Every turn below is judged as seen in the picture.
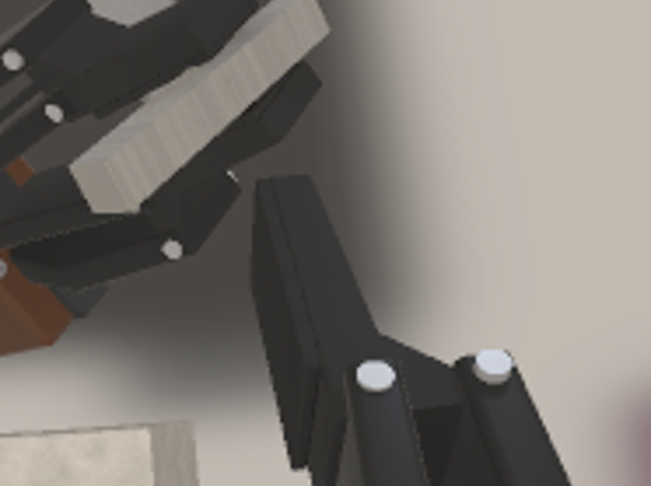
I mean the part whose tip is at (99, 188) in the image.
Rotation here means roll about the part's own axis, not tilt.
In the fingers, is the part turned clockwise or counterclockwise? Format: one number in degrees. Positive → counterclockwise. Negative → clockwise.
-11
